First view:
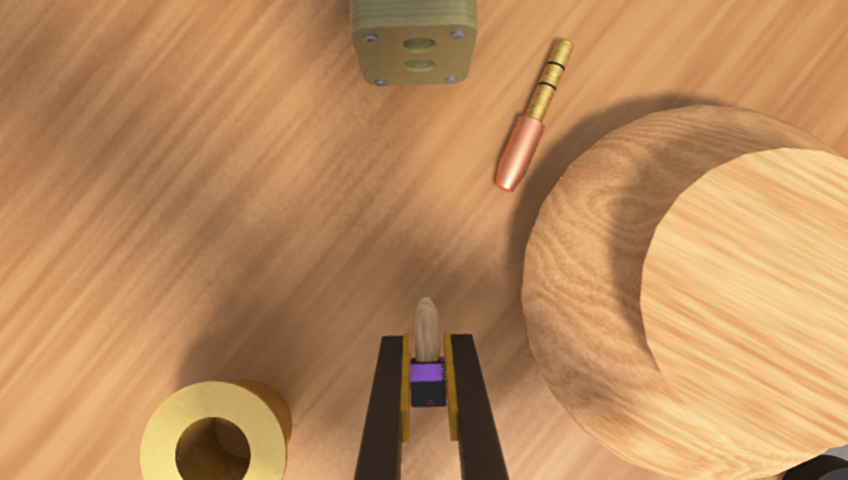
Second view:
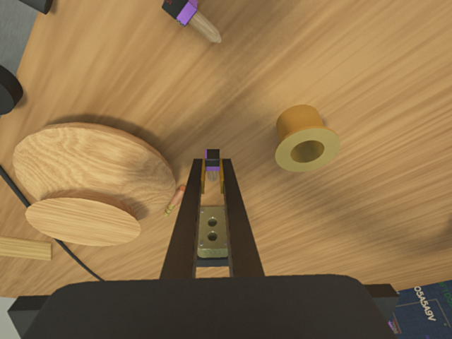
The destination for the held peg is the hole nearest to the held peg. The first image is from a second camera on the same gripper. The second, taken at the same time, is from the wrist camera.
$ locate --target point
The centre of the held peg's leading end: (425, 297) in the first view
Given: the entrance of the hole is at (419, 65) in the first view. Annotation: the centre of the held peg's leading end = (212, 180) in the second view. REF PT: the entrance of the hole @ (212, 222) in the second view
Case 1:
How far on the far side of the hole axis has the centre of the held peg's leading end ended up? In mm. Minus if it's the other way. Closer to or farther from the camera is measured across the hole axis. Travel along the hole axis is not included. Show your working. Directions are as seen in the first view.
The first view: tip at (425, 297), hole at (419, 65)
The second view: tip at (212, 180), hole at (212, 222)
Let g be the gap along the axis, d the offset away from the first view's camera, and s the offset to the right in the first view
s ≈ -0.1 mm
In the first view it looks 66.7 mm out along the axis: 0.94 g + 0.35 d = 66.7
In the second view it looks 31.9 mm out along the axis: 0.46 g + 0.89 d = 31.9
Solving: g = 71.3 mm, d = -1.0 mm
=> -1.0
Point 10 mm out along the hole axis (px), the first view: (420, 97)
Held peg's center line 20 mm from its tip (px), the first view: (427, 363)
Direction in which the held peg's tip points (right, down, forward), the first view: [-0.03, -1.00, 0.04]
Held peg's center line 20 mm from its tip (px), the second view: (212, 164)
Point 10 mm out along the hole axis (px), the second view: (212, 217)
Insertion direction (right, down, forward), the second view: [-0.05, 0.63, 0.77]
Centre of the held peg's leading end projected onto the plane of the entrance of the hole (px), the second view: (212, 222)
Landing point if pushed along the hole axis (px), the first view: (419, 64)
